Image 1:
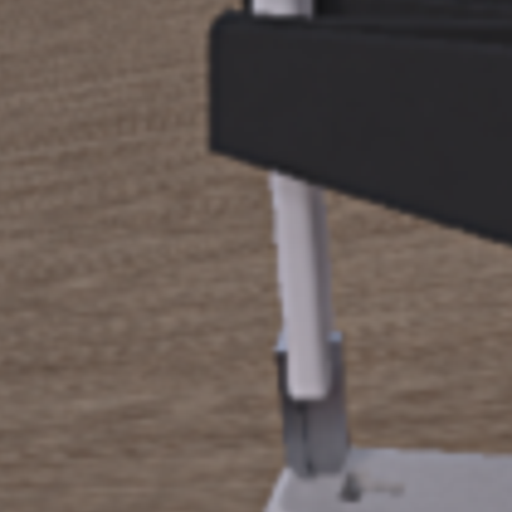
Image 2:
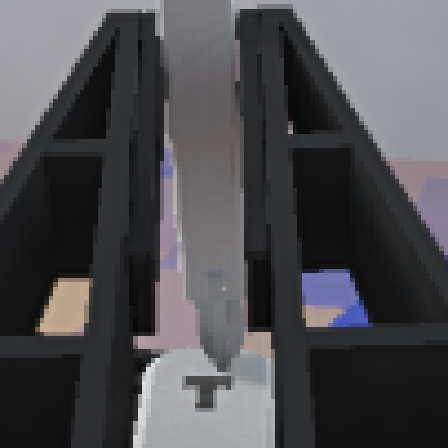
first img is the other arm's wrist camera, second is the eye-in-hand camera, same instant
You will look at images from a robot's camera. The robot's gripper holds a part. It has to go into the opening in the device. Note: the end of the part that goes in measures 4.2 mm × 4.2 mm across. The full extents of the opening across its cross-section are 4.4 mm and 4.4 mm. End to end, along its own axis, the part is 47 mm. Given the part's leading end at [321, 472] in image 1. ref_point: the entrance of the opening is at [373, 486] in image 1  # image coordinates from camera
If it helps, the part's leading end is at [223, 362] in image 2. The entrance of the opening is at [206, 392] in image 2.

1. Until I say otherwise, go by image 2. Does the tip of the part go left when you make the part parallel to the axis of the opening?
yes
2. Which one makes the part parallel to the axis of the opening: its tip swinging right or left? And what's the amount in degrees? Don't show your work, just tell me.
left, 2°
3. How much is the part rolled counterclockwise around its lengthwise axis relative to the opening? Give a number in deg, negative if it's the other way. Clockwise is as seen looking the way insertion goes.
4
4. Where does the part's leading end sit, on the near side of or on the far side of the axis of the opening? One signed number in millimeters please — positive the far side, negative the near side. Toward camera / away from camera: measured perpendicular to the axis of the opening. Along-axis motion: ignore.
3.9
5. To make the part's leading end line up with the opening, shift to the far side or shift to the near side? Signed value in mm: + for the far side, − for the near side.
-3.9
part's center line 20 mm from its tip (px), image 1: [300, 213]
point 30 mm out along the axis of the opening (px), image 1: [353, 68]
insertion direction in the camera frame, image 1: [0.00, 0.84, 0.54]
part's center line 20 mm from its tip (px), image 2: [208, 175]
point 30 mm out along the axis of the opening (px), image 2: [197, 97]
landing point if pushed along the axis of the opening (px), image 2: [223, 364]
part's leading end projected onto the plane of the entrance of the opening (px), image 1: [322, 474]
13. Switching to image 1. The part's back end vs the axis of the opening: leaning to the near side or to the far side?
near side
